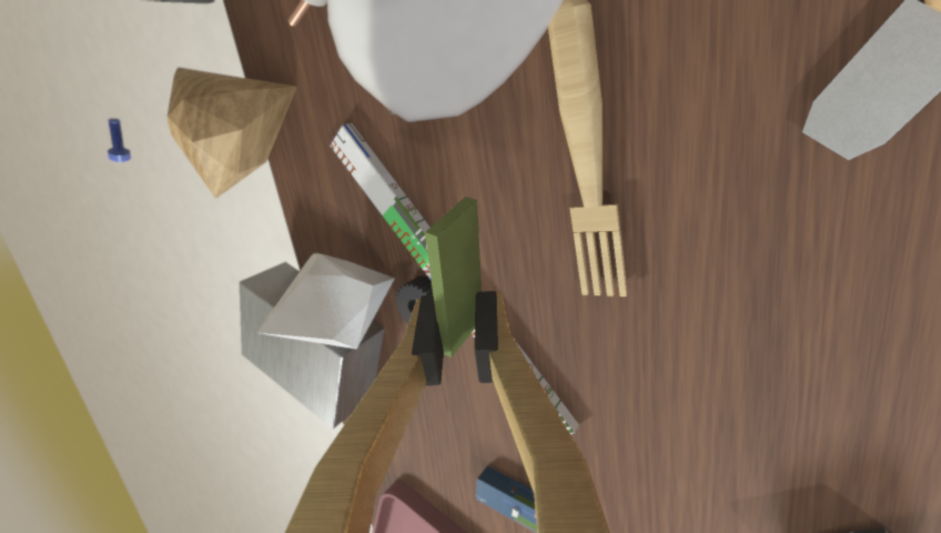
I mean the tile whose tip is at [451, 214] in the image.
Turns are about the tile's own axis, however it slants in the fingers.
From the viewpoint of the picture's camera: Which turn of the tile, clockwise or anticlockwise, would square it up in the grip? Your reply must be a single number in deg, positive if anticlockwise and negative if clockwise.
31
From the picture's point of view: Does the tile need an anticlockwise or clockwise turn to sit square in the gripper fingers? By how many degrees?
Anticlockwise, 31°
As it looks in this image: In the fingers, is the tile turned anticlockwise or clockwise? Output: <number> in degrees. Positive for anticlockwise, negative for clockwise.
-31
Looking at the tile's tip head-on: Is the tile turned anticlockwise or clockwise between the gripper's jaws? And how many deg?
Clockwise, 31°
